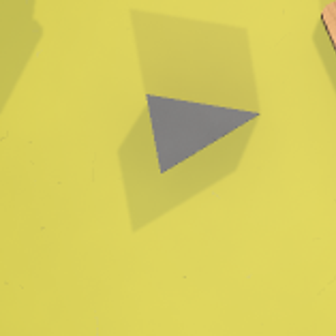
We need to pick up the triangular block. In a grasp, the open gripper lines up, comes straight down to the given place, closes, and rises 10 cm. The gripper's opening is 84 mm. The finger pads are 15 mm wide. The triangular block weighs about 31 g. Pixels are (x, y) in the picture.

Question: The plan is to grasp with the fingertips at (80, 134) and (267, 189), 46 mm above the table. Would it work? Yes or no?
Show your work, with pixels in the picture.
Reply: Way in: clear.
Between the pads: nothing. They close 4 mm short of it.
Answer: No
